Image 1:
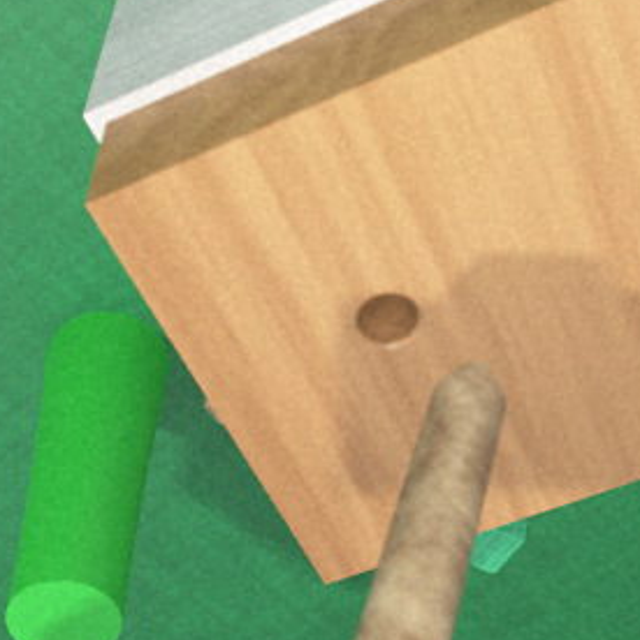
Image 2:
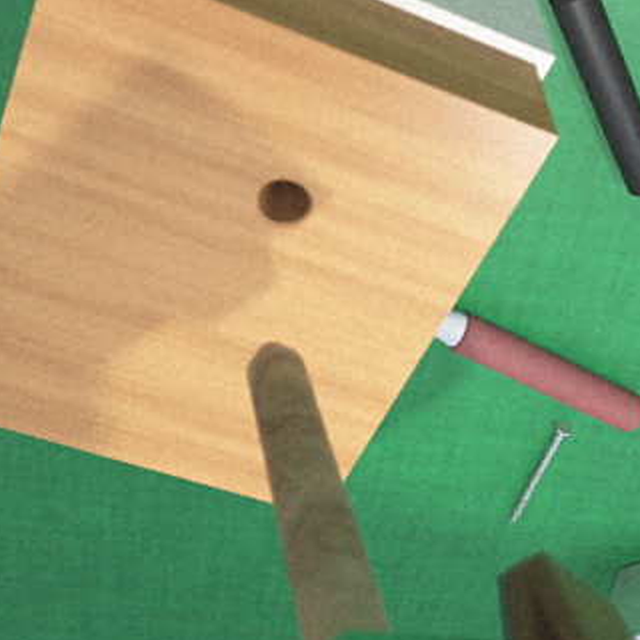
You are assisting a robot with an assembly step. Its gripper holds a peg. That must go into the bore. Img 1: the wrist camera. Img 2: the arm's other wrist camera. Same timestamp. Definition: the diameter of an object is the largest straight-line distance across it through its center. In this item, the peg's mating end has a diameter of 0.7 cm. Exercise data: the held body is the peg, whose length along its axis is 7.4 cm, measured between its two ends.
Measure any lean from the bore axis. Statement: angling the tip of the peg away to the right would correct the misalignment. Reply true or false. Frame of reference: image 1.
false

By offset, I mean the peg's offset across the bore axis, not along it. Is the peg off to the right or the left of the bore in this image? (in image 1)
The right

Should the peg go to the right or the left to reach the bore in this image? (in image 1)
The left

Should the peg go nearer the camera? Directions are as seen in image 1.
No
